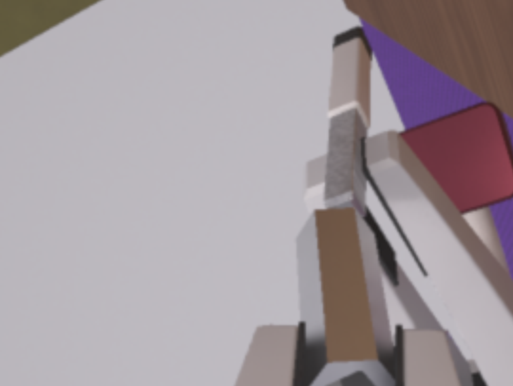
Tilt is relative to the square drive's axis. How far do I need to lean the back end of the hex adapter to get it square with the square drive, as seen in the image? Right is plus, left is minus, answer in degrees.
-6°

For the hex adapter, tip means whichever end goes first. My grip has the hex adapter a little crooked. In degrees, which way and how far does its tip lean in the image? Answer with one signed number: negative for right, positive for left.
6°

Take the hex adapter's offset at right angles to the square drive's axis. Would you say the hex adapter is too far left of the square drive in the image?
Yes

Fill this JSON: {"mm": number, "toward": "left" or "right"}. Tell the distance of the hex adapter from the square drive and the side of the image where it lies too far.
{"mm": 1.5, "toward": "left"}

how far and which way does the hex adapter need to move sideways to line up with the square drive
1.5 mm right

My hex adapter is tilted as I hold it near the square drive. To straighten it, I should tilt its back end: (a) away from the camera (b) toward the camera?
a

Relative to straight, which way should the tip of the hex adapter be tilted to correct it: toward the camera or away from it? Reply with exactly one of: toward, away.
toward

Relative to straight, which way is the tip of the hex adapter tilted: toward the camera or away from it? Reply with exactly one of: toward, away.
away

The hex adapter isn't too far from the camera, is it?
Yes, it is.

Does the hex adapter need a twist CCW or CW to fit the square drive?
It needs a 6° twist CW.

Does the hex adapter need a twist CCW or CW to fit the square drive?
It needs a 6° twist CW.
